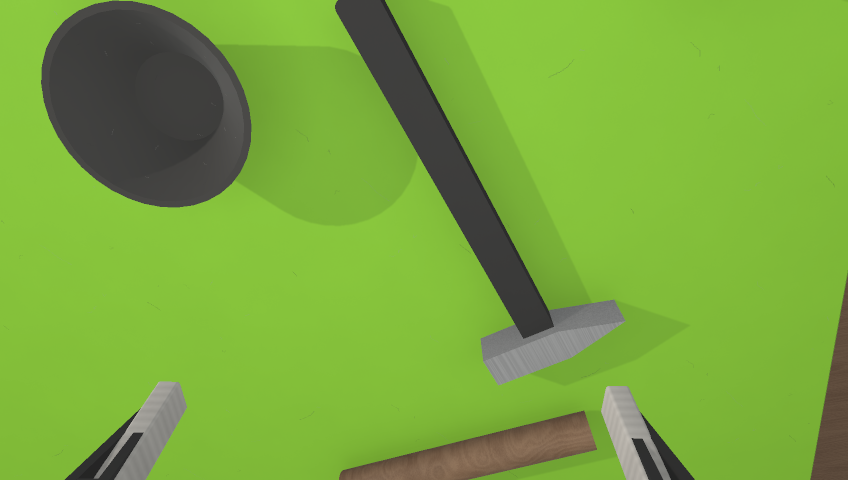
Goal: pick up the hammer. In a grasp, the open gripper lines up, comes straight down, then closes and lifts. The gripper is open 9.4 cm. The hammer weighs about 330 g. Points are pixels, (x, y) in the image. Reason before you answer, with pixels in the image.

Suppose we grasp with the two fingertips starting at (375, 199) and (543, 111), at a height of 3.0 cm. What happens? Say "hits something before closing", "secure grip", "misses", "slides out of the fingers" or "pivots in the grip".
Way in: clear.
Between the pads: nothing. They close 1.2 cm short of it.
Answer: misses
